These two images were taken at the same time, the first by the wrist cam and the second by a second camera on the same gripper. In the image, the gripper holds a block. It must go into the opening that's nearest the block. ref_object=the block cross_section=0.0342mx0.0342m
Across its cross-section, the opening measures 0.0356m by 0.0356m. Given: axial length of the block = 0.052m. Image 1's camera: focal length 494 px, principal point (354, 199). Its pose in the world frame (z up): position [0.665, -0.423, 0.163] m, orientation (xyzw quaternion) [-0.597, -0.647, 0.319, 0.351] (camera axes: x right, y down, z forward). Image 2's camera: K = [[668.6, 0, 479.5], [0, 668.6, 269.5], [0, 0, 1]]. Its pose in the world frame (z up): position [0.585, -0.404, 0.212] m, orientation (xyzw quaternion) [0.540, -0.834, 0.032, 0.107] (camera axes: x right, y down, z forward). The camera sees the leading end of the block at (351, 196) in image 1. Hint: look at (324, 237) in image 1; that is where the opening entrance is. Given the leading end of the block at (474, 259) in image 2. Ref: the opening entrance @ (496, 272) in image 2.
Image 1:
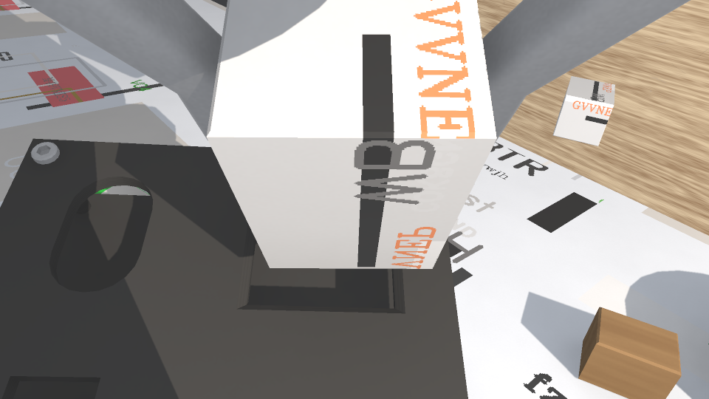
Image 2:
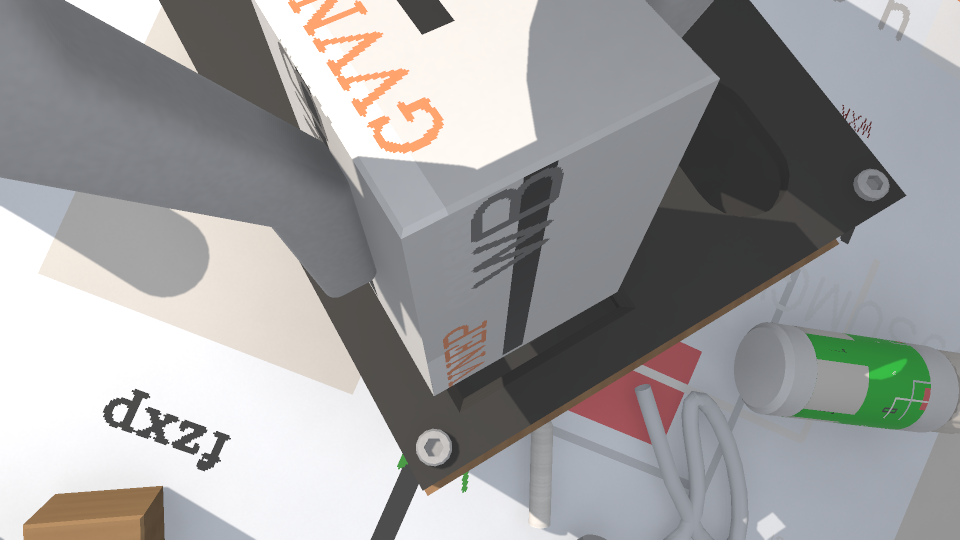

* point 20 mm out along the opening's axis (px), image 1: (326, 193)
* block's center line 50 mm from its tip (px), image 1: (352, 34)
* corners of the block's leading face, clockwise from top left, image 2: (341, 228), (506, 148), (612, 292), (435, 392)
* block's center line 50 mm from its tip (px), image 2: (474, 38)
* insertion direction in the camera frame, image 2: [-0.02, 0.27, 0.96]
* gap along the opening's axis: 19 mm
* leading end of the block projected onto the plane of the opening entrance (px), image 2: (472, 287)
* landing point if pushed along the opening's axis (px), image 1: (346, 237)

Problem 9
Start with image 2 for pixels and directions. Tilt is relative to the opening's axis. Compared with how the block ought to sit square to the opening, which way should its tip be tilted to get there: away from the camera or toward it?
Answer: Away from the camera

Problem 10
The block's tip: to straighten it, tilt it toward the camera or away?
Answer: Away, by 10°.

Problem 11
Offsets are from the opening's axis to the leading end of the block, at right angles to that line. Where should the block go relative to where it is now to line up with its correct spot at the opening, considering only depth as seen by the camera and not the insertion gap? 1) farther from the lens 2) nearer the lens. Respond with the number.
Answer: 1

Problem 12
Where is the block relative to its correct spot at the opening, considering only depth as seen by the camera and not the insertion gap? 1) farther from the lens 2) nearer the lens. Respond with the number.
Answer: 2

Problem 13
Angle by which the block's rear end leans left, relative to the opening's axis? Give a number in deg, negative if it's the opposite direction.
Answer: 2

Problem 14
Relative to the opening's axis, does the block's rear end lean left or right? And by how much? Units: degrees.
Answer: left, 2°
